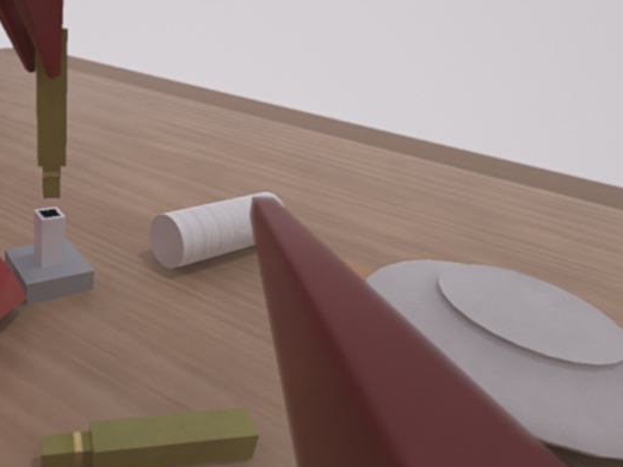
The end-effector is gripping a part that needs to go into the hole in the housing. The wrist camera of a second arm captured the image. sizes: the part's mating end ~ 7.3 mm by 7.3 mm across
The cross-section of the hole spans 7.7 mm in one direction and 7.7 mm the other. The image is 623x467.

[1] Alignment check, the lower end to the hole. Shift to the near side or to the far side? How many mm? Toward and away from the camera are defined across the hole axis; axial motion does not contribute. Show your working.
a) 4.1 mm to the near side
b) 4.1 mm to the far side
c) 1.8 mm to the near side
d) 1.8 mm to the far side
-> Lower end at (51, 195), hole at (49, 213)
Gap along the axis ≈ 10.6 mm
Pushed straight in, it lands at (50, 217)
Its miss has a component of 4.0 px to the near side
Scale that way ≈ 0.98 px/mm
Offset = 4.0 / 0.98 = 4.1 mm
=> b
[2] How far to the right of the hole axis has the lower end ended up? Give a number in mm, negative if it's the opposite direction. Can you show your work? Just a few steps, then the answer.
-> Lower end at (51, 195), hole at (49, 213)
Gap along the axis ≈ 10.6 mm
Pushed straight in, it lands at (50, 217)
Its miss has a component of 1.3 px right
Scale that way ≈ 2.26 px/mm
Offset = 1.3 / 2.26 = 0.6 mm
=> 0.6
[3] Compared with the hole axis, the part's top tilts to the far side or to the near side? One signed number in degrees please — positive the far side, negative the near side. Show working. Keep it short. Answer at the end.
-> Lower end at (51, 195)
30 mm back along its center line: (51, 127)
If it were straight, that would be at (52, 128)
The difference has a component of 1.2 px to the far side
At about 0.72 px/mm, that's 1.2 / 0.72 = 1.7 mm
Its top leans asin(1.7 / 30) = 3° that way, so its lower end points to the near side
=> 3
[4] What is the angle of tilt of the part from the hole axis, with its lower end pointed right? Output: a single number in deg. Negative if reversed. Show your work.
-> Lower end at (51, 195)
30 mm back along its center line: (51, 127)
If it were straight, that would be at (52, 128)
The difference has a component of 1.5 px left
At about 2.48 px/mm, that's 1.5 / 2.48 = 0.6 mm
Its top leans asin(0.6 / 30) = 1° that way, so its lower end points right
=> 1
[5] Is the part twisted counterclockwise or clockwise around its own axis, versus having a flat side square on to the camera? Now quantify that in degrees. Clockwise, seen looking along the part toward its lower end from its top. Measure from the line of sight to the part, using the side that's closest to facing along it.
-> Hard to tell from this view: probably between 12° clockwise and 22° counterclockwise. A closer look or another angle would help.
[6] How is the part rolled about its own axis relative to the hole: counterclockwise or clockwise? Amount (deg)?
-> Unclear from this view: somewhere between 34° clockwise and 1° clockwise. I'd look again from closer, or from another side.
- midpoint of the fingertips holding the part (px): (43, 74)
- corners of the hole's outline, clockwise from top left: (38, 210), (54, 208), (60, 215), (44, 218)
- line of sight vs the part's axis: 69°
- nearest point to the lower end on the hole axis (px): (50, 191)
